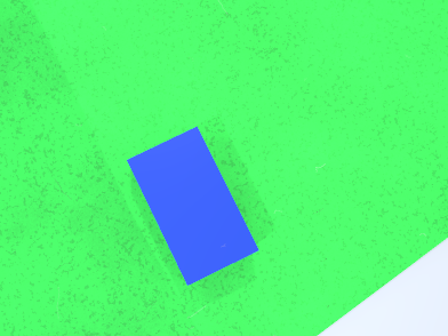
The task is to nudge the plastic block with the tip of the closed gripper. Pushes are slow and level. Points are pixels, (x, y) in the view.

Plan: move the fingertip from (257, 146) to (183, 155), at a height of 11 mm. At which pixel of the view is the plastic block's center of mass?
(191, 206)

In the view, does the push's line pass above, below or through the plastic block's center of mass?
Above it

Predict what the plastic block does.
It slides, and turns counterclockwise by about 30° (seen from above).
